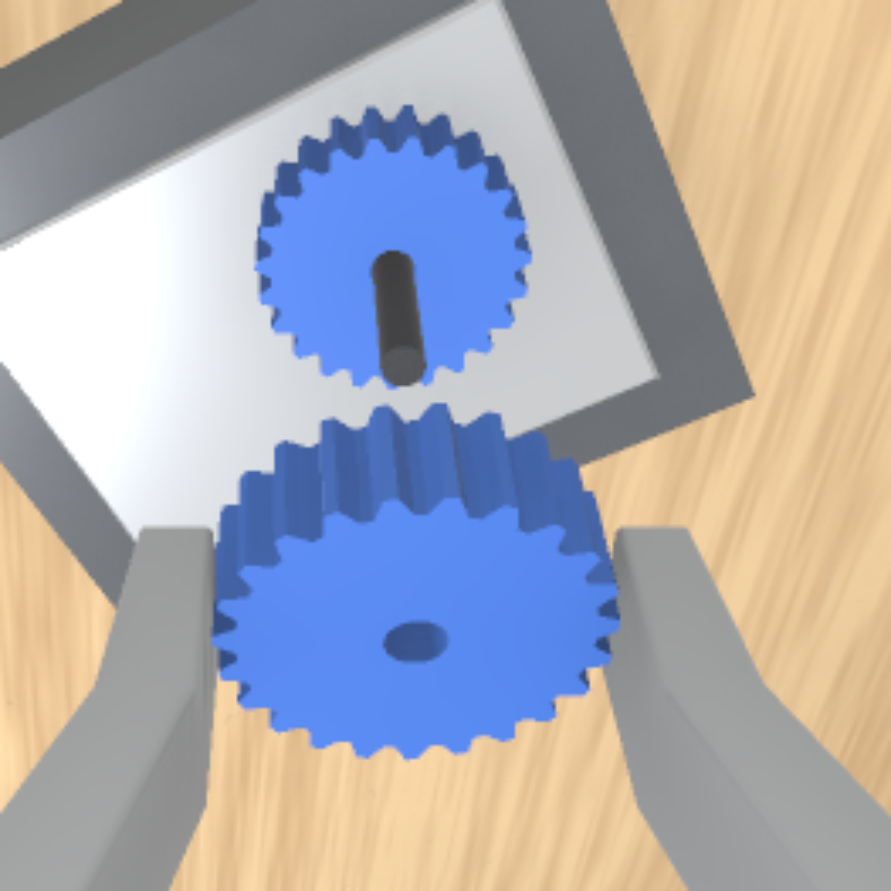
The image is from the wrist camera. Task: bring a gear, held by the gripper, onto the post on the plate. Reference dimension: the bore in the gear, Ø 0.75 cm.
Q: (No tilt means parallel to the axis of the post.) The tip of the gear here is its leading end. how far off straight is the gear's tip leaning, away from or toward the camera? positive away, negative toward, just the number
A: -9.3°

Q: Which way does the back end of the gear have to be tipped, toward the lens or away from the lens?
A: Toward the lens

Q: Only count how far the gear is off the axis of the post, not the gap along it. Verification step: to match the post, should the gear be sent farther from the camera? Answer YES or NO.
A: YES

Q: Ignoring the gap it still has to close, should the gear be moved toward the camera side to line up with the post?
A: No

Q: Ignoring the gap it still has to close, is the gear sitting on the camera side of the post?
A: Yes

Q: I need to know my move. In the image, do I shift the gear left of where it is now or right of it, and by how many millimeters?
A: Right of it, 2.0 mm

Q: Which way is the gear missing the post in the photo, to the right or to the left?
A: It's missing it to the left.

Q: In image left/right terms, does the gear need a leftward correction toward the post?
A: No
